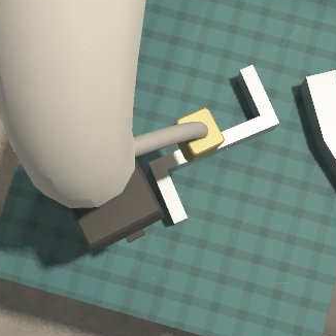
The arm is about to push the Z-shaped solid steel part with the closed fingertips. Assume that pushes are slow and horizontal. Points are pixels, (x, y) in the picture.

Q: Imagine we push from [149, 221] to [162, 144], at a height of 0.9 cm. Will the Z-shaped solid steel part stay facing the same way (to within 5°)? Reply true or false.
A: false
